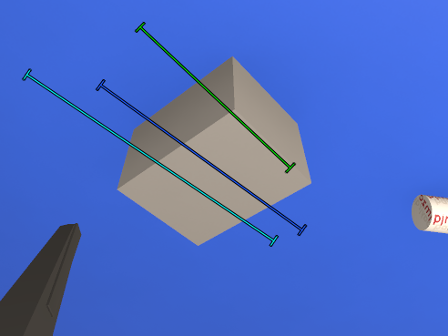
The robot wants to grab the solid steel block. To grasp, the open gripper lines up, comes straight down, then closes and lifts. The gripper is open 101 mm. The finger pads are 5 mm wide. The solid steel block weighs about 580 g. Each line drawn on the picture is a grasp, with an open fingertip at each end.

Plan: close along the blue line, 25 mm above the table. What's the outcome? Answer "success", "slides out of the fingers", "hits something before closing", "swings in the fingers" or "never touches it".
success
